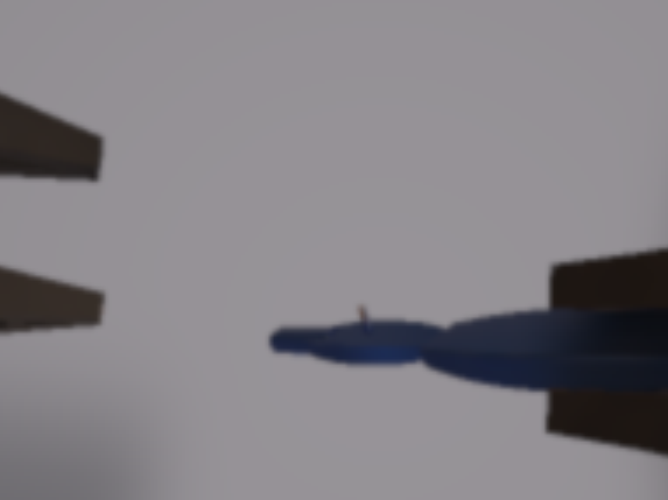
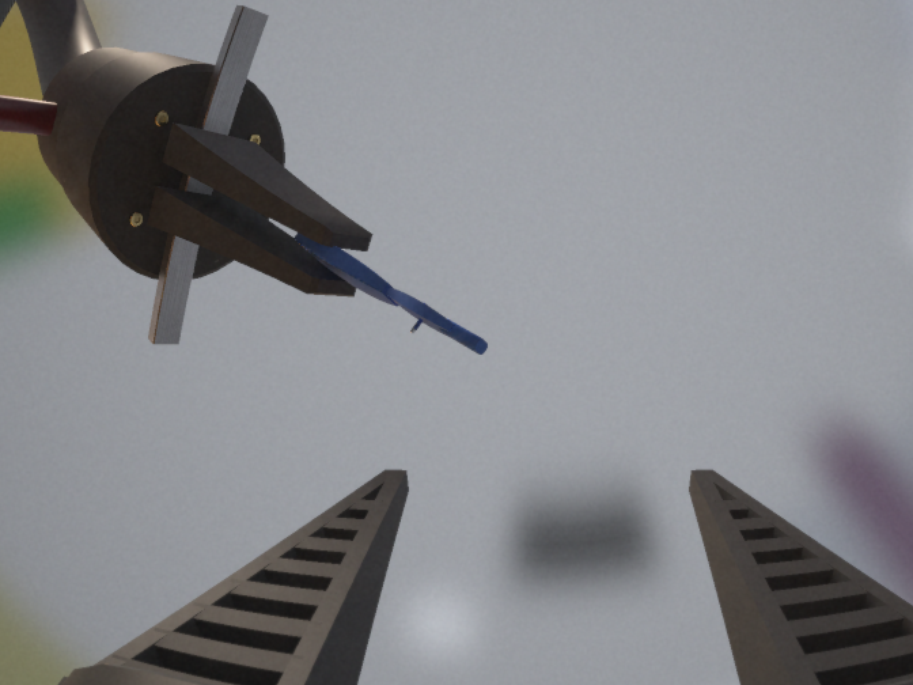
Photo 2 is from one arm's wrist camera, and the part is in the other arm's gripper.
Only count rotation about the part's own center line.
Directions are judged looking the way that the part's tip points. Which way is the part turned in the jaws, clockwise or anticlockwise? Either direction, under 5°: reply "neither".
Anticlockwise
